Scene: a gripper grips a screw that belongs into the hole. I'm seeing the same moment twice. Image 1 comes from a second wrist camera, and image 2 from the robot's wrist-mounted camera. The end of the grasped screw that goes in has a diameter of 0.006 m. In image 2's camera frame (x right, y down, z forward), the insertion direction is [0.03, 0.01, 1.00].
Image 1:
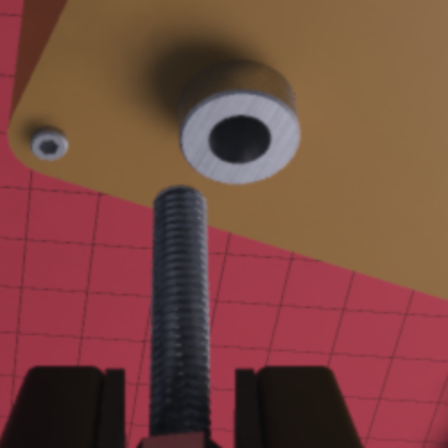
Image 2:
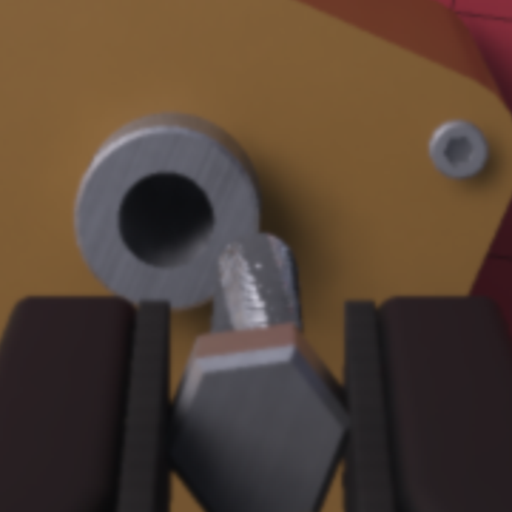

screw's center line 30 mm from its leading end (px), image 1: (179, 428)

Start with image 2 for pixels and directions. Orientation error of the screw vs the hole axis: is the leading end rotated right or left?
left

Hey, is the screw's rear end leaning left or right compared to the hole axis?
right
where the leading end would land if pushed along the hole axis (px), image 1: (177, 134)
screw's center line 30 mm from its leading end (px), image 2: (257, 390)
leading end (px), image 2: (257, 272)
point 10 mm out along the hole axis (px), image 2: (156, 251)
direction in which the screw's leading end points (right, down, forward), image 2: [0.00, 0.03, 1.00]
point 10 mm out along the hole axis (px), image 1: (245, 196)
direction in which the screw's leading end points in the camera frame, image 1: [0.00, -0.57, 0.82]
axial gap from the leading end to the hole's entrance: 11.9 mm
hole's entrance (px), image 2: (166, 220)

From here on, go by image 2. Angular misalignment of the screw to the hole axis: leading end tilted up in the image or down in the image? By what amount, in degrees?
down, 1 degree
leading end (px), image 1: (179, 202)
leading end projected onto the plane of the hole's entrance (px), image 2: (261, 233)
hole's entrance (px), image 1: (239, 139)

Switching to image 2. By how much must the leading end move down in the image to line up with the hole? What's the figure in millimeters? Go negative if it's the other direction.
-1.0
